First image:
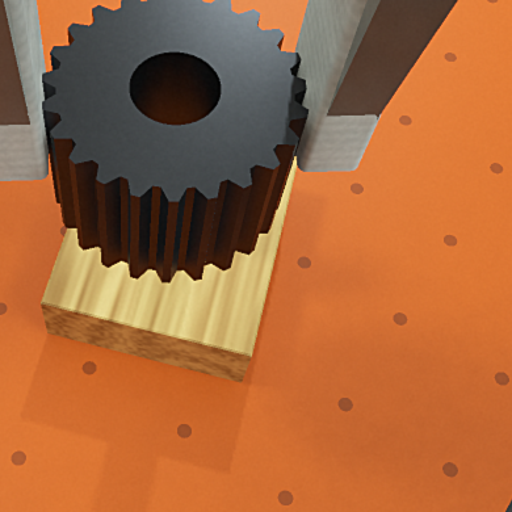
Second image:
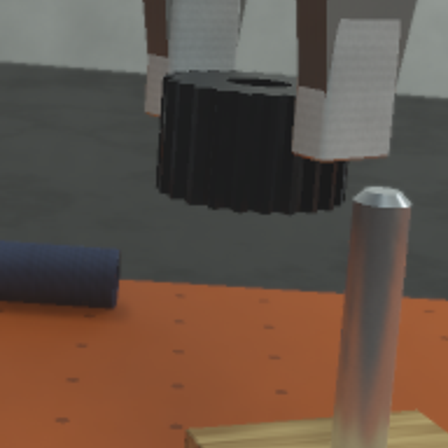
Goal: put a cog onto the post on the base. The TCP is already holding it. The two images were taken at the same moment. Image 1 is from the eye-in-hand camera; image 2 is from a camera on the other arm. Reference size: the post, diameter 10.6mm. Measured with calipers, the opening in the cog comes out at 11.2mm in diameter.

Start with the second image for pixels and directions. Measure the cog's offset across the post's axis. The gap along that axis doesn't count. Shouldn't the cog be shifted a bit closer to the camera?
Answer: No

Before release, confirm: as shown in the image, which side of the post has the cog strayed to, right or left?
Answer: Left

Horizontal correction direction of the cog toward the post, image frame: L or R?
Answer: R

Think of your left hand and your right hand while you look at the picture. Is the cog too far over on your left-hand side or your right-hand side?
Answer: It's too far over on the left-hand side.
